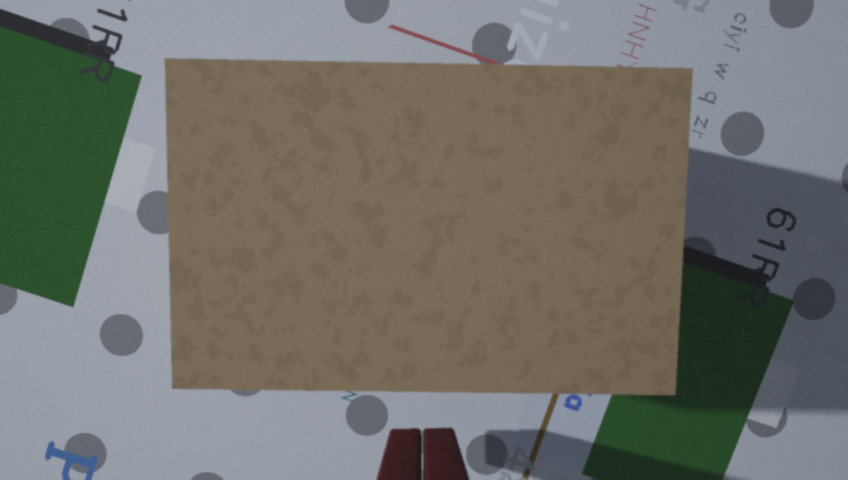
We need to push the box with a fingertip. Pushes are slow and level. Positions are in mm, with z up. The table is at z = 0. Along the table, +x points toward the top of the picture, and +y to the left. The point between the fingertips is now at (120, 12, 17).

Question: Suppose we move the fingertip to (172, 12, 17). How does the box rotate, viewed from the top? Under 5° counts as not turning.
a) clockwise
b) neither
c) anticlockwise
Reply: b

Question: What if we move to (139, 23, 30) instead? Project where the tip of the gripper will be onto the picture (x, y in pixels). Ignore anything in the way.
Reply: (379, 396)
